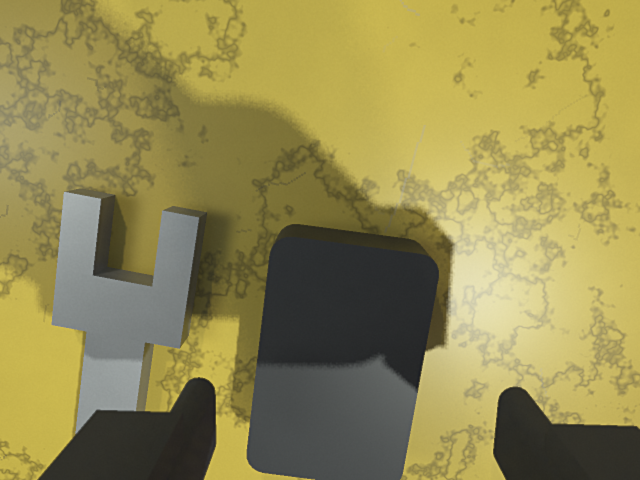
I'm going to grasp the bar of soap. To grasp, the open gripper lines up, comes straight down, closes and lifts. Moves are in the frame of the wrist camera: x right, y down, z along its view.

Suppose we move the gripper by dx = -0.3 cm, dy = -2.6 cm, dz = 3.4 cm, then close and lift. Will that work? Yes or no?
Yes

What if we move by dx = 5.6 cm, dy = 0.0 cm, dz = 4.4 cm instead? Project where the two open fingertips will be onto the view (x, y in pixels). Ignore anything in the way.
(394, 376) and (609, 382)

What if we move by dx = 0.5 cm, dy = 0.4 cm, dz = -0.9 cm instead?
(229, 445) and (526, 454)
